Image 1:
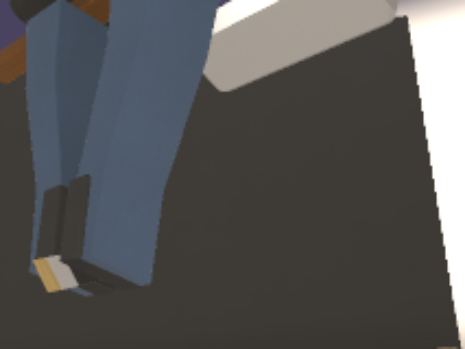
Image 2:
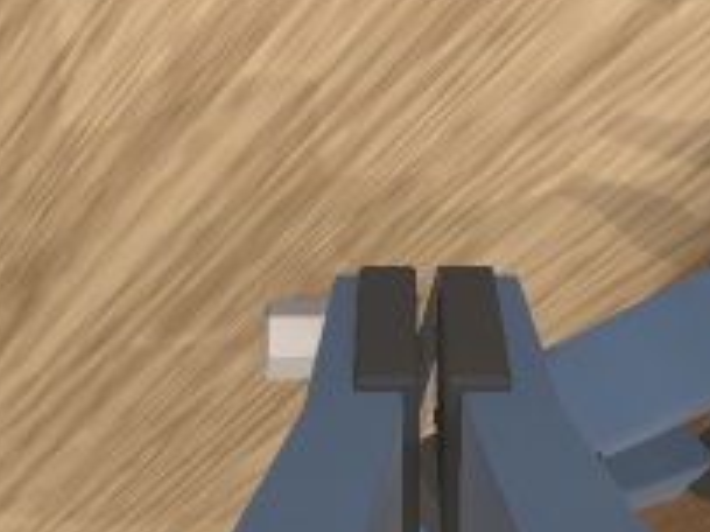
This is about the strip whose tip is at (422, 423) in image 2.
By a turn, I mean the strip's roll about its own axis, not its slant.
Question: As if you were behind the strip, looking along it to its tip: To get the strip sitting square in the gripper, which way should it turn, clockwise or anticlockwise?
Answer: Anticlockwise
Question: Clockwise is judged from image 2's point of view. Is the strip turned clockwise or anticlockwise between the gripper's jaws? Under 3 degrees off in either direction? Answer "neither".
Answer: Clockwise
